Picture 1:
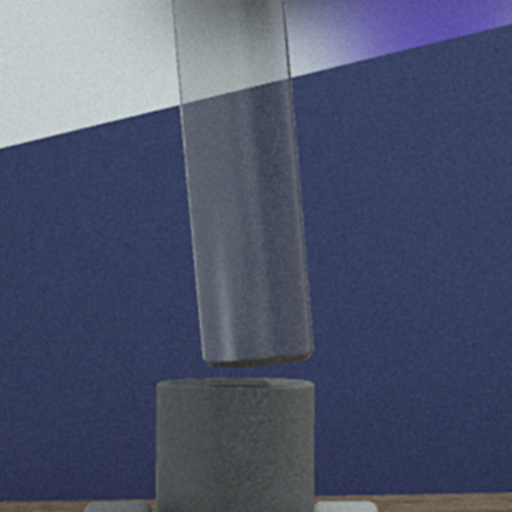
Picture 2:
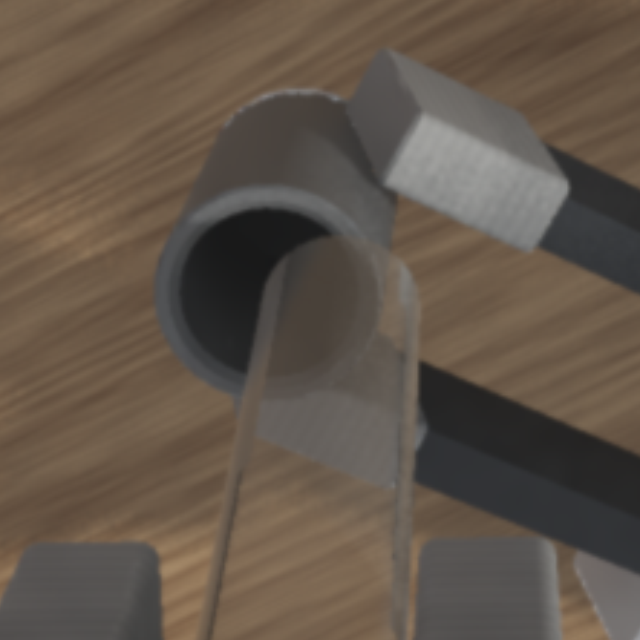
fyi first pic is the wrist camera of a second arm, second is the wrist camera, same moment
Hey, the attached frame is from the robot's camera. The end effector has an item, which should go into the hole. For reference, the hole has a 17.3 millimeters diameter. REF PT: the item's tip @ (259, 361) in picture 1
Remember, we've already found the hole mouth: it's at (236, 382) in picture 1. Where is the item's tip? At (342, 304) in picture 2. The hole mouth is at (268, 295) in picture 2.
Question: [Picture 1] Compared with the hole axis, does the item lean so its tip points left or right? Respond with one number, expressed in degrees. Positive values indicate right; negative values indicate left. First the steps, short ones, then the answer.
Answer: Tip at (259, 361)
30 mm back along its center line: (240, 138)
If it were straight, that would be at (260, 139)
The difference has a component of 20.6 px left
At about 7.51 px/mm, that's 20.6 / 7.51 = 2.7 mm
Its back end leans asin(2.7 / 30) = 5° that way, so its tip points right
So: +5

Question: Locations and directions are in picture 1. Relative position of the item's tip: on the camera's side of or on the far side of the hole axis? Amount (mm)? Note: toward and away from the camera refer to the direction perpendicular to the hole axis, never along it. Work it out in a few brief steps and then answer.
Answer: Picture 1: tip at (259, 361), hole at (236, 382)
Picture 2: tip at (342, 304), hole at (268, 295)
Let g be the gap along the axis, d the offset away from picture 1's camera, and s the offset to the right in picture 1
s ≈ 3.2 mm
In picture 1 it looks 2.8 mm out along the axis: 1.0 g + 0.06 d = 2.8
In picture 2 it looks 6.9 mm across the axis (right is positive): -0.99 d + 0.14 s = 6.9
Solving: g = 3.2 mm, d = -6.5 mm
So: Camera's side, 6.5 mm

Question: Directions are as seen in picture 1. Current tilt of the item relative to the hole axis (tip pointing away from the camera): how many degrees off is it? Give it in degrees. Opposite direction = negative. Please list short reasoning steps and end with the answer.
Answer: If it were straight, the item would be seen about 88° from end-on
It's seen about 85° from end-on
Its back end leans 88 - 85 = 3° towards the camera, so its tip points away from the camera
So: +3
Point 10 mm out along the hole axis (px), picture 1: (236, 311)
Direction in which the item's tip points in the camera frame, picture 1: [0.08, 0.99, 0.08]
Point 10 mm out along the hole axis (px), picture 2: (258, 327)
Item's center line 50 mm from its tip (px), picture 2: (311, 563)
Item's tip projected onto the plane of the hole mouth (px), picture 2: (344, 294)
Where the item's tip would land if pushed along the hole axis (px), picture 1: (259, 384)

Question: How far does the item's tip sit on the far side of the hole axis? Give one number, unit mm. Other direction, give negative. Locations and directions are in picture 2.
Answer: -1.9

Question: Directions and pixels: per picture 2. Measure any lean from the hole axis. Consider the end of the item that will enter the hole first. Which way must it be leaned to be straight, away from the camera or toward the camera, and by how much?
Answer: Away from the camera, 6°

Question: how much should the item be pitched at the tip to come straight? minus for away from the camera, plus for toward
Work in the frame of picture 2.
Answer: -6°

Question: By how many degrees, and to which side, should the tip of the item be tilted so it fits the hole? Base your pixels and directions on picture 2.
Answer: 2° to the right

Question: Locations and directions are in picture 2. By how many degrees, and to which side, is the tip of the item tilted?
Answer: 2° to the left
